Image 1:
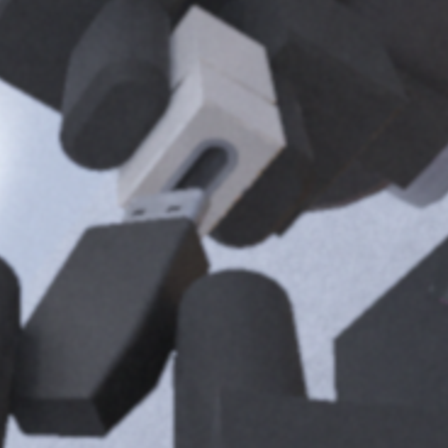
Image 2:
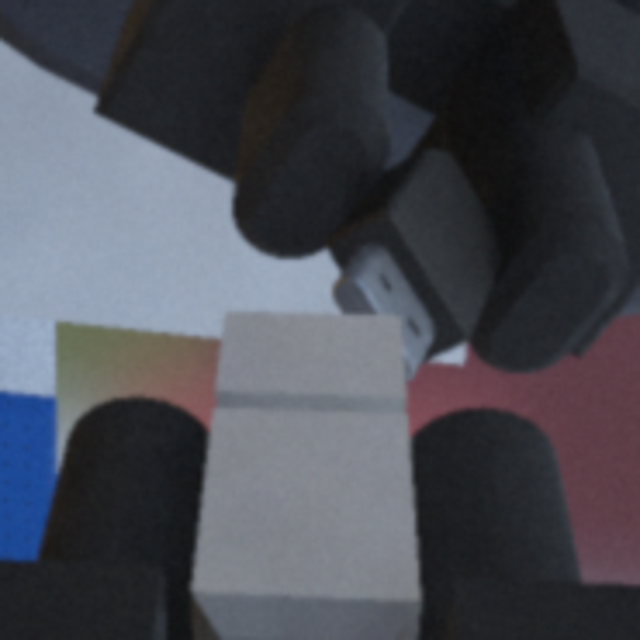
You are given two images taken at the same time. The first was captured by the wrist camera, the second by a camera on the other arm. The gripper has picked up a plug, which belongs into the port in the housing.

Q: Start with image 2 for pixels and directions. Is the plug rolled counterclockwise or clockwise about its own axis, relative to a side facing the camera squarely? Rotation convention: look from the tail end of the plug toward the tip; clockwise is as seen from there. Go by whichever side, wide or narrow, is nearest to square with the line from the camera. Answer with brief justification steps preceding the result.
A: Across its tip, its midline runs from (339, 280) to (405, 383)
Square to the camera, that would run from (318, 300) to (427, 363)
So it's rolled about 30° counterclockwise
So: Counterclockwise

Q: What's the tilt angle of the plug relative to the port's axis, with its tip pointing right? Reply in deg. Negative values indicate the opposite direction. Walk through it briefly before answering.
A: Tip at (372, 331)
20 mm back along its center line: (431, 232)
If it were straight, that would be at (367, 183)
The difference has a component of 64.4 px right
At about 12.96 px/mm, that's 64.4 / 12.96 = 5.0 mm
Its tail end leans asin(5.0 / 20) = 14° that way, so its tip points left
So: -14

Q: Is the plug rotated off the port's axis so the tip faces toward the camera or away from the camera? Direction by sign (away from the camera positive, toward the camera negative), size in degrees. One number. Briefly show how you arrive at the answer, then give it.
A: Tip at (372, 331)
20 mm back along its center line: (431, 232)
If it were straight, that would be at (367, 183)
The difference has a component of 42.9 px away from the camera
At about 11.14 px/mm, that's 42.9 / 11.14 = 3.9 mm
Its tail end leans asin(3.9 / 20) = 11° that way, so its tip points toward the camera
So: -11

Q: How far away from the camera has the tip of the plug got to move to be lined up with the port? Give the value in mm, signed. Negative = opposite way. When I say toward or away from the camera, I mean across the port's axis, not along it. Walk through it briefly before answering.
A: Image 2: tip at (372, 331), port at (309, 417)
Image 1: tip at (171, 202), port at (198, 177)
Let g be the gap along the axis, d the offset away from image 2's camera, and s the offset to the right in image 2
s ≈ 4.0 mm
In image 2 it looks 5.7 mm out along the axis: 0.62 g - 0.78 d + 0.03 s = 5.7
In image 1 it looks 2.2 mm out along the axis: 0.55 g + 0.63 d - 0.54 s = 2.2
Solving: g = 8.4 mm, d = -0.4 mm
So: 0.4

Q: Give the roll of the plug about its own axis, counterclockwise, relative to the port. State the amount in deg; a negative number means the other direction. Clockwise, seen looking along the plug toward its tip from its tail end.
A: -36

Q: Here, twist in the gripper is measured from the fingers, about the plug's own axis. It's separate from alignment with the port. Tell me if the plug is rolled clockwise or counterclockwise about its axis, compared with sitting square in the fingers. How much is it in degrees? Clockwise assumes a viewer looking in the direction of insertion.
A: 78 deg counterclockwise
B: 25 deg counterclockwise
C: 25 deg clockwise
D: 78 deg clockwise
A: B
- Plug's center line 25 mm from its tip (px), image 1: (73, 383)
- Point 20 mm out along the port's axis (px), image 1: (207, 305)
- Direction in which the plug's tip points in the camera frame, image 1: [0.41, -0.49, 0.77]
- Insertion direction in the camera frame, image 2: [-0.07, 0.52, -0.85]
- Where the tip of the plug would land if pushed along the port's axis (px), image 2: (376, 411)
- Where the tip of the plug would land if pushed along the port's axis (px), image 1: (169, 155)
